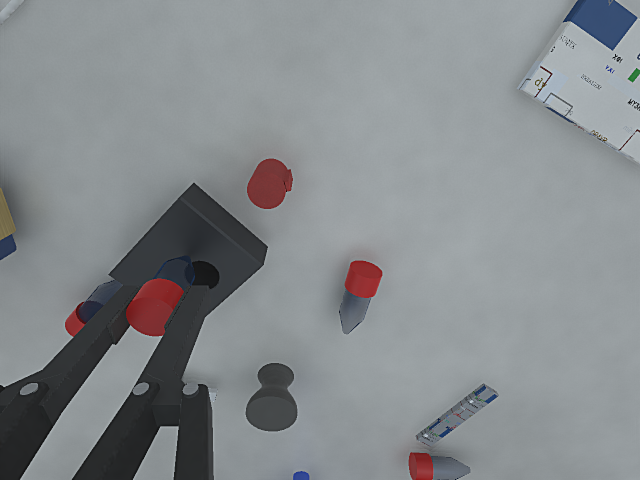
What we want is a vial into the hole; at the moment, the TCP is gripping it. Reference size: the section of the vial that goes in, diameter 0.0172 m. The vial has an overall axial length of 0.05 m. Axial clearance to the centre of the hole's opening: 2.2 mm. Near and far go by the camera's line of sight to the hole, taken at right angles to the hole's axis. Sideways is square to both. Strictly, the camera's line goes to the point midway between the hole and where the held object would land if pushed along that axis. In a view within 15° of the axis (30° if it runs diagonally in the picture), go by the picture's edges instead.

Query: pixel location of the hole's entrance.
(201, 276)
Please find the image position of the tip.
(186, 258)
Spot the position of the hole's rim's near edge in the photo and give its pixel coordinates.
(209, 263)
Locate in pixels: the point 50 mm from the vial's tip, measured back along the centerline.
(151, 316)
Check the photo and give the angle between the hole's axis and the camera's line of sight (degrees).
36 degrees
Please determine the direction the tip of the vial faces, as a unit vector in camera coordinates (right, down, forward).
[-0.03, -0.44, 0.90]
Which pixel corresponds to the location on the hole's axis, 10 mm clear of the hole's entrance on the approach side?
(196, 286)
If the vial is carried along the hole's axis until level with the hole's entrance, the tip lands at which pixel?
(187, 256)
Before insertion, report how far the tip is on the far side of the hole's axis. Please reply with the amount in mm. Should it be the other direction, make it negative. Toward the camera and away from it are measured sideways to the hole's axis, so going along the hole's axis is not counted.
-7.5
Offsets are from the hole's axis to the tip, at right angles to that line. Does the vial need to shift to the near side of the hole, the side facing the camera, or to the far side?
far
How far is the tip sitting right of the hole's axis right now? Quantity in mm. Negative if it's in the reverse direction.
-12.0
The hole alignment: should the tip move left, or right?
Right
